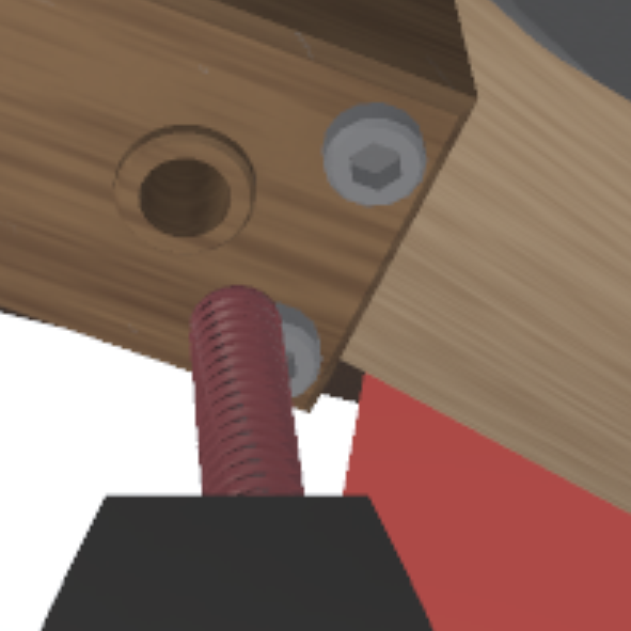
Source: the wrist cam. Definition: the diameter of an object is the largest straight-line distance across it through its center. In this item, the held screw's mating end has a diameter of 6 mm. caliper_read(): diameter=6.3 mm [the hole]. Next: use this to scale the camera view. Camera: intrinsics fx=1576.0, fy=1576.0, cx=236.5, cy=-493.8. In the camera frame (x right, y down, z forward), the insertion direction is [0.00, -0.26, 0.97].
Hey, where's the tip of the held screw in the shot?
(234, 320)
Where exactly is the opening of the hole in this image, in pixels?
(185, 198)
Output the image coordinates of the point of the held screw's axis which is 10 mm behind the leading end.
(248, 452)
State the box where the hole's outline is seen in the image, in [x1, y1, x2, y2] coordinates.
[138, 158, 231, 237]
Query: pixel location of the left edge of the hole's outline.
(138, 197)
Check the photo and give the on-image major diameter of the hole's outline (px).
93
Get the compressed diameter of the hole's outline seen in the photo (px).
79
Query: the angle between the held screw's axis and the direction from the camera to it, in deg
43
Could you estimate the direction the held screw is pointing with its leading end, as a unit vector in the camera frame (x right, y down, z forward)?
[-0.08, -0.27, 0.96]
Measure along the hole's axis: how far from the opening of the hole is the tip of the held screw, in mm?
6.7 mm
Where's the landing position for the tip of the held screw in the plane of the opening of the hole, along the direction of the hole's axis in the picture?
(234, 246)
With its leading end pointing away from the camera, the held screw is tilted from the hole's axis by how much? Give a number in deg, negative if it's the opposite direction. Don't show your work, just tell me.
-1
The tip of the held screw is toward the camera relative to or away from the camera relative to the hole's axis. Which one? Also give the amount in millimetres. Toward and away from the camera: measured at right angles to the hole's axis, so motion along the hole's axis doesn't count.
3.8 mm away
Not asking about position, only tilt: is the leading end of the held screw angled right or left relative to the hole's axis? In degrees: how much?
5 degrees left
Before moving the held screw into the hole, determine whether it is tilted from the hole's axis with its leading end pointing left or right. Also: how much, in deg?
5 degrees left
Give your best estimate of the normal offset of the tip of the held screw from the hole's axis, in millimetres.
5.1
